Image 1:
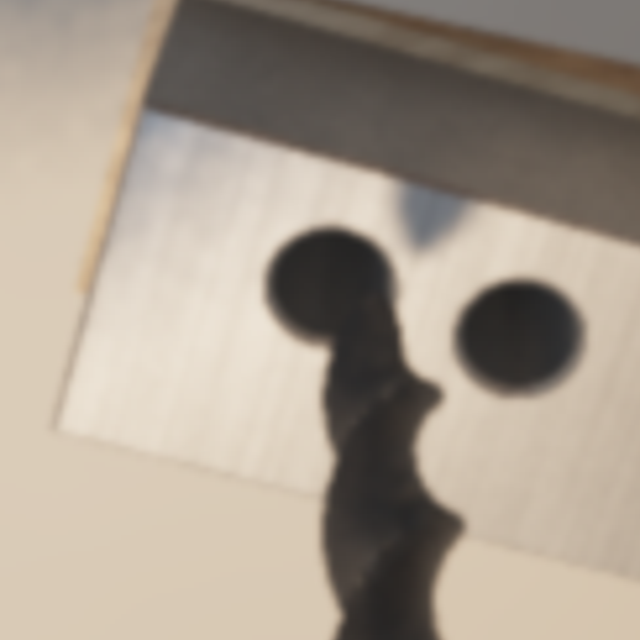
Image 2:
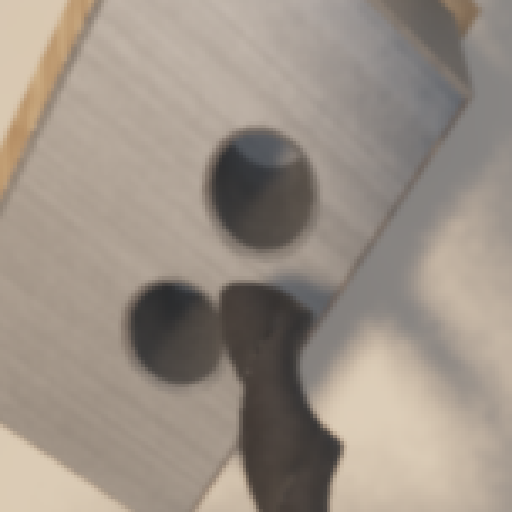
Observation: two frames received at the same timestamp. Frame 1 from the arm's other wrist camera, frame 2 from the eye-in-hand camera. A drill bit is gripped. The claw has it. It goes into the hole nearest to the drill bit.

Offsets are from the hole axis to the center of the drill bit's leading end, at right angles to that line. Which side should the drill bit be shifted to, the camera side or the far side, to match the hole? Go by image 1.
The far side, 2 mm.
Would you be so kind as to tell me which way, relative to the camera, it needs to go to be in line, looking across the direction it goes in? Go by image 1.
Away from the camera
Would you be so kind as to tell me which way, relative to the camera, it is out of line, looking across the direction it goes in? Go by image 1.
Toward the camera
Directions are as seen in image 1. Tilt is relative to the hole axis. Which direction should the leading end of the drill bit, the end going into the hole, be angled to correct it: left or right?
right
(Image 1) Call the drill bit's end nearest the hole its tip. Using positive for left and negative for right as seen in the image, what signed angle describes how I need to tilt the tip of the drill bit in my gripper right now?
-2°
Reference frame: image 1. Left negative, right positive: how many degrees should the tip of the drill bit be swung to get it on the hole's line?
2°
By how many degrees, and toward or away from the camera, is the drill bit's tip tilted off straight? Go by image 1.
8 degrees, away from the camera.
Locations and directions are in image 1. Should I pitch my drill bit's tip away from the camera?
No.
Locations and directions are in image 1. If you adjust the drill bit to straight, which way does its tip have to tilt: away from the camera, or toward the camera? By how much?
Toward the camera, 8 degrees
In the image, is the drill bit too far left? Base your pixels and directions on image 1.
No
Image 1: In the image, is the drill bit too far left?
No
